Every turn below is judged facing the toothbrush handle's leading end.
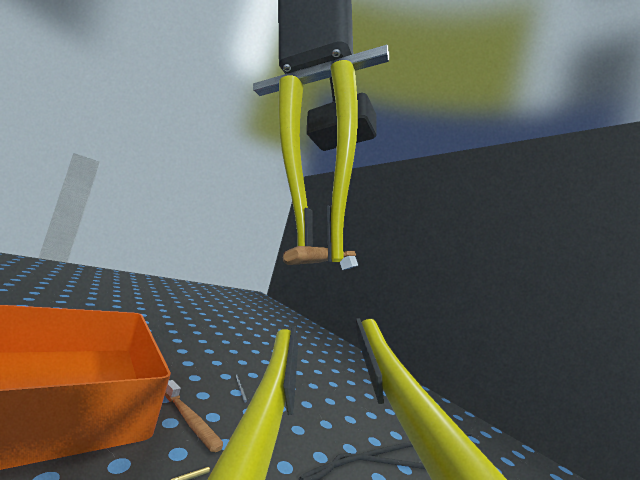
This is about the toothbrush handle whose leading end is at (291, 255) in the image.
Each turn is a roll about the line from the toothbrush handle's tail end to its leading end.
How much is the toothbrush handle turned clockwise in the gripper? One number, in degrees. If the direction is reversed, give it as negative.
-18.3
